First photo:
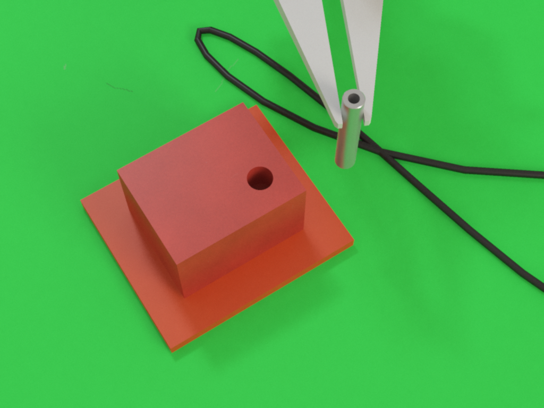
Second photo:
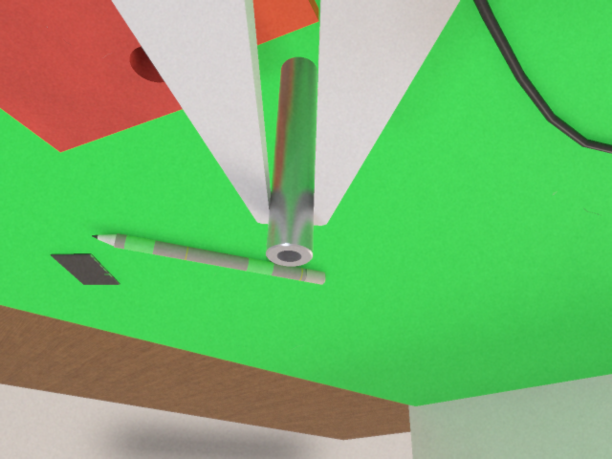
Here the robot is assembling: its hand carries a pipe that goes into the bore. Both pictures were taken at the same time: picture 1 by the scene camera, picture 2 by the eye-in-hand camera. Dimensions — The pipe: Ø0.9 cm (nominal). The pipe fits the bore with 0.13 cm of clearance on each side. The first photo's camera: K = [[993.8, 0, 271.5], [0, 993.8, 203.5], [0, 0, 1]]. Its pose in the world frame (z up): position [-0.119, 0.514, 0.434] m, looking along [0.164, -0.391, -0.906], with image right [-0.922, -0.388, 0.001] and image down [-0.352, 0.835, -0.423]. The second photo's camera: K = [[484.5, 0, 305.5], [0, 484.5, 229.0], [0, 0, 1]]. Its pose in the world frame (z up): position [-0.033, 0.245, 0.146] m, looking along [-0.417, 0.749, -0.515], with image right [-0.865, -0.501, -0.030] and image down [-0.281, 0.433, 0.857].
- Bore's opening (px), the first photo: (260, 178)
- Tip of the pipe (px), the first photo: (344, 159)
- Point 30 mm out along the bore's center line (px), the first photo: (259, 145)
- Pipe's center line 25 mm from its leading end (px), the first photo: (349, 131)
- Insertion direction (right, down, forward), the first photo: [0.00, 0.42, 0.91]
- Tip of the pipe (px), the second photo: (299, 71)
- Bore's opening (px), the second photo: (153, 65)
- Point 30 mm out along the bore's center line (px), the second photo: (127, 157)
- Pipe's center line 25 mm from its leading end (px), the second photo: (294, 150)
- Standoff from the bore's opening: 4.0 mm
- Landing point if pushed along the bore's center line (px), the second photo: (299, 60)
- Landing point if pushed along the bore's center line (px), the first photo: (344, 164)
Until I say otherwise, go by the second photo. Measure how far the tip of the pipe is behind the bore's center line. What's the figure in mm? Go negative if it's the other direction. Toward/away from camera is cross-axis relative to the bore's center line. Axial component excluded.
-12.2
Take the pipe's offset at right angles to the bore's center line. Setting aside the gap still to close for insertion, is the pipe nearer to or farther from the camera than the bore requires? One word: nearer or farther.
nearer
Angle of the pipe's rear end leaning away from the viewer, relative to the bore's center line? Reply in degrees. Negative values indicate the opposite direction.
0
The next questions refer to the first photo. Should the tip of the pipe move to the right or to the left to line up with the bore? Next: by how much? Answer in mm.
36.2 mm left
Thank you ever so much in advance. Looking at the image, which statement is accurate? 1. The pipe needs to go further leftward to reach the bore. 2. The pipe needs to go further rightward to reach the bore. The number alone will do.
1
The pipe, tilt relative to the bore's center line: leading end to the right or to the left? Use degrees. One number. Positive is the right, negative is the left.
0
